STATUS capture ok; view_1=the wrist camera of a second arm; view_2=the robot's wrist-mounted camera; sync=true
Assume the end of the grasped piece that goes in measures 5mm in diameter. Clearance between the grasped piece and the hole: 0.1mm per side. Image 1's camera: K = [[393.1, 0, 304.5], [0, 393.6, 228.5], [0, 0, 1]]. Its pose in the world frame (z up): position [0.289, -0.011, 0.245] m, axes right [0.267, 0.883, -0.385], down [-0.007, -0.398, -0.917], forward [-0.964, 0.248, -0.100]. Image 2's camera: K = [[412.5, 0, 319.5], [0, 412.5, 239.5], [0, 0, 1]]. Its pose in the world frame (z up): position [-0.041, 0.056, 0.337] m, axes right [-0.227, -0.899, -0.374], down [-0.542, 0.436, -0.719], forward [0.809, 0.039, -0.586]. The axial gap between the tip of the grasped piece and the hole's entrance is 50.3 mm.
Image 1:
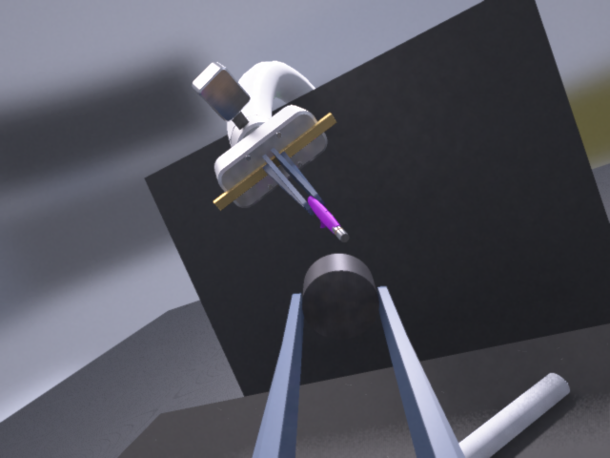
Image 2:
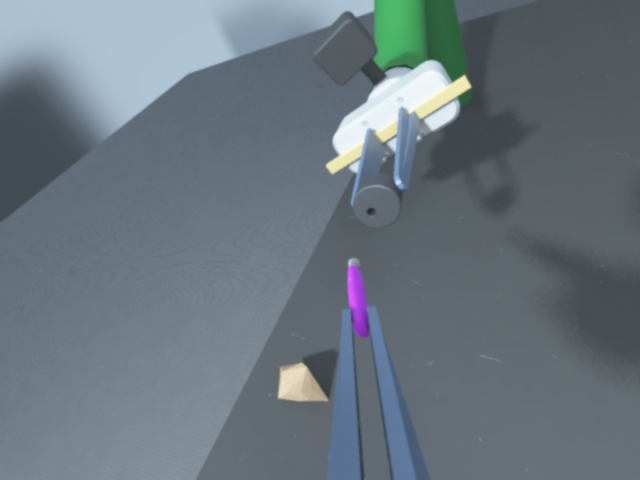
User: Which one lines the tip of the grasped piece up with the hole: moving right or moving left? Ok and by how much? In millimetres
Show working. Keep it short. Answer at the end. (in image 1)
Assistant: Tip at (344, 238), hole at (348, 286)
Gap along the axis ≈ 50.3 mm
Pushed straight in, it lands at (352, 280)
Its miss has a component of 4.6 px right
Scale that way ≈ 2.6 px/mm
Offset = 4.6 / 2.6 = 1.8 mm
=> Left, 1.8 mm
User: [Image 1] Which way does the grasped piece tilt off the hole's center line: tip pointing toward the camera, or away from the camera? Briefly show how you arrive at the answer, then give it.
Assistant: Tip at (344, 238)
50 mm back along its center line: (315, 206)
If it were straight, that would be at (340, 212)
The difference has a component of 11.0 px toward the camera
At about 1.55 px/mm, that's 11.0 / 1.55 = 7.1 mm
Its rear end leans asin(7.1 / 50) = 8° that way, so its tip points away from the camera
=> Away
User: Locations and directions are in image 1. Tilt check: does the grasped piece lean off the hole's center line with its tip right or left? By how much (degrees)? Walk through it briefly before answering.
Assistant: Tip at (344, 238)
50 mm back along its center line: (315, 206)
If it were straight, that would be at (340, 212)
The difference has a component of 23.1 px left
At about 1.61 px/mm, that's 23.1 / 1.61 = 14.3 mm
Its rear end leans asin(14.3 / 50) = 17° that way, so its tip points right
=> Right, 17 deg
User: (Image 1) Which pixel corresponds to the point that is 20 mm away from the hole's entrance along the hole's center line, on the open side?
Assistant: (345, 266)
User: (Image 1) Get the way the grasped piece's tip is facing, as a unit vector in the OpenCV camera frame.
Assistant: [0.27, 0.37, -0.89]
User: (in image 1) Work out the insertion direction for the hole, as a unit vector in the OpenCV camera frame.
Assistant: [-0.04, 0.30, -0.95]
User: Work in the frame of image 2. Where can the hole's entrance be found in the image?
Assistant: (371, 212)
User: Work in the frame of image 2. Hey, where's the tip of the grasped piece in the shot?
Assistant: (353, 263)
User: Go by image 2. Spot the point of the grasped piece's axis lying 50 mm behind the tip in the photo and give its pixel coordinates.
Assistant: (359, 314)
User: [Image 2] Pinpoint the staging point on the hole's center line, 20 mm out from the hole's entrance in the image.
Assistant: (367, 230)
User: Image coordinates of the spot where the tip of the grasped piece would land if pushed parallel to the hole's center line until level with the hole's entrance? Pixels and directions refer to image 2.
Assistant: (366, 210)
